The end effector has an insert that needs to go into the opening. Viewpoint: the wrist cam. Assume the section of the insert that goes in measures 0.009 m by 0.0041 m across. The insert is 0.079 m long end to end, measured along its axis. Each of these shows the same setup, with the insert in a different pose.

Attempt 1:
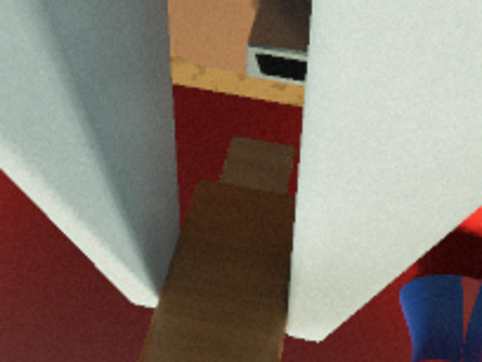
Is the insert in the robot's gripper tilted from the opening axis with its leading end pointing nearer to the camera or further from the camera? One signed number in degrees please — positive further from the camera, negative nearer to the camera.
0

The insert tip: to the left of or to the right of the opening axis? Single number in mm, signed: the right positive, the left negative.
0.0

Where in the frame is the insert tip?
(263, 150)

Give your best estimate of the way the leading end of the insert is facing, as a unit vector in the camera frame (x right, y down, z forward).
[0.22, -0.88, 0.43]

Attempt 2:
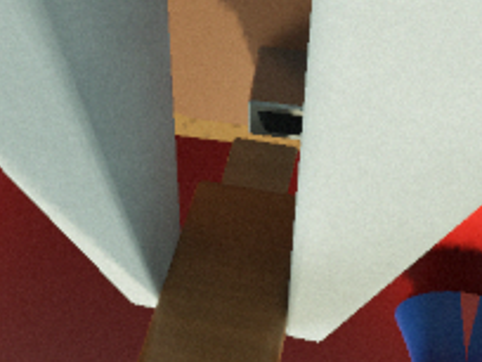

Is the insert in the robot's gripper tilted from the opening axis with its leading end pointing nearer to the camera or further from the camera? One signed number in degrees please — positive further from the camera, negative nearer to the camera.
0

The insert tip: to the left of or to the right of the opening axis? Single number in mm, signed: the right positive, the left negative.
-2.8

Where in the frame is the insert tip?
(266, 150)

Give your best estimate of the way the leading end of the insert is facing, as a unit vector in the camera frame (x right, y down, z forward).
[0.23, -0.87, 0.43]

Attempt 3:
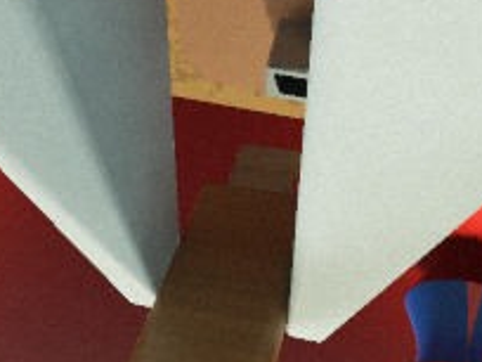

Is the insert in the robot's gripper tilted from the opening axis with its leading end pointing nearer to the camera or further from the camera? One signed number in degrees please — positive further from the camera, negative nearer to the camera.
5

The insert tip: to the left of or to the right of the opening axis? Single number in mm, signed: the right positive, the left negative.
-1.7

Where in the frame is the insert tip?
(273, 157)

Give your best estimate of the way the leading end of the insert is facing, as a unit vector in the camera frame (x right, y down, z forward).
[0.27, -0.82, 0.50]

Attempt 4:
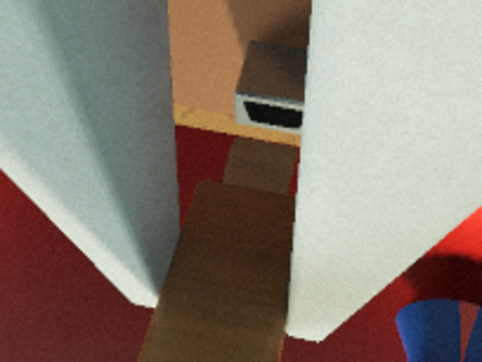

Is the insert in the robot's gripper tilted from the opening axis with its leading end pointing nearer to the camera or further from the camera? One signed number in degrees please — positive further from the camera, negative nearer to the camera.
0

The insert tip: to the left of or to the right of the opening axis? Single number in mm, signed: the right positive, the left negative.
0.0

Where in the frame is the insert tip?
(265, 150)

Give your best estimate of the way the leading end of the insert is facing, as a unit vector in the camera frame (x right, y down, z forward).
[0.23, -0.87, 0.43]

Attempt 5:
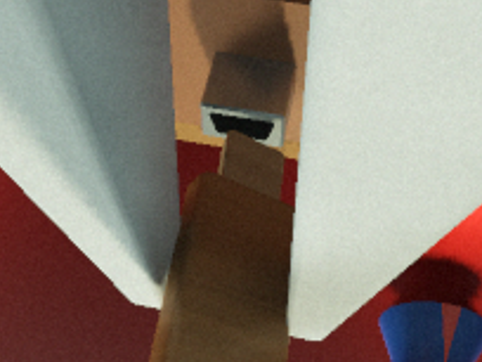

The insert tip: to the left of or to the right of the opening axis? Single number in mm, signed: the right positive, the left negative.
2.0

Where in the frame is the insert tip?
(251, 148)

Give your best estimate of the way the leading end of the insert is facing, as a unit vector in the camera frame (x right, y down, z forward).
[0.13, -0.89, 0.44]

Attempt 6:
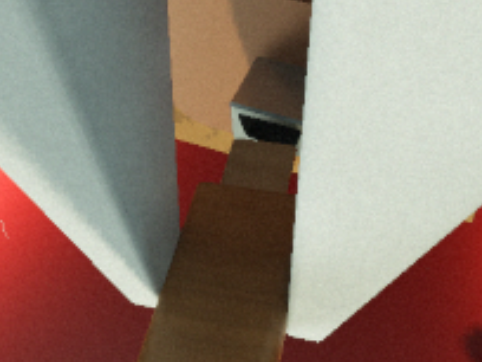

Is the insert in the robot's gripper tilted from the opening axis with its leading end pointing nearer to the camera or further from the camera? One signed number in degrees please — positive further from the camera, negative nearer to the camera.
0

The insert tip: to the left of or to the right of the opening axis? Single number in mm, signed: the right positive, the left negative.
0.7

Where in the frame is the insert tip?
(265, 150)

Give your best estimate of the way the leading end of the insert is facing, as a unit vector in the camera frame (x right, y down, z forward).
[0.23, -0.87, 0.43]

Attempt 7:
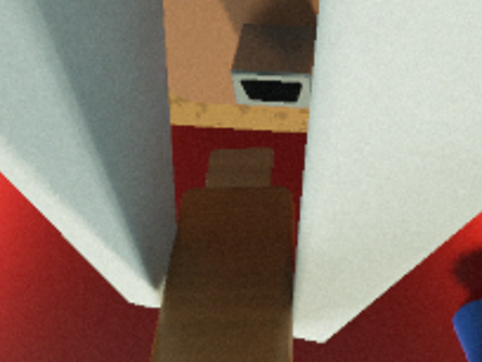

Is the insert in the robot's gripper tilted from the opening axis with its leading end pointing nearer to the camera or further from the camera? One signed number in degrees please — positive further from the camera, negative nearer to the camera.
8

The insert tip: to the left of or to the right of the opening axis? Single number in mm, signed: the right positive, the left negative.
-1.8

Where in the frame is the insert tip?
(243, 158)

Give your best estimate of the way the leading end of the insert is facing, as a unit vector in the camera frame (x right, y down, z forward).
[0.08, -0.81, 0.58]

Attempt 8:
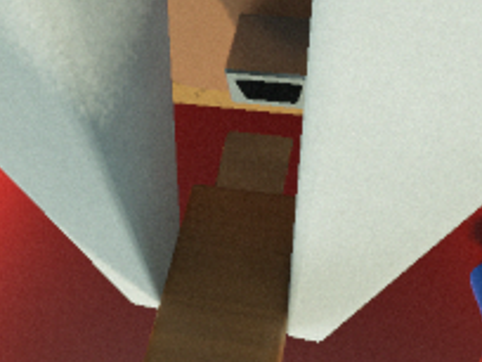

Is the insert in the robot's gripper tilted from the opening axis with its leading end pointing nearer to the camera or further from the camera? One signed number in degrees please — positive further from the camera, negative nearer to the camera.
-6

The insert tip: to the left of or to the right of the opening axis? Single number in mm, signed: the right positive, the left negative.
0.6

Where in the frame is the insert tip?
(261, 141)

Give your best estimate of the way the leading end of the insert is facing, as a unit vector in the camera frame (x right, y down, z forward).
[0.21, -0.94, 0.26]
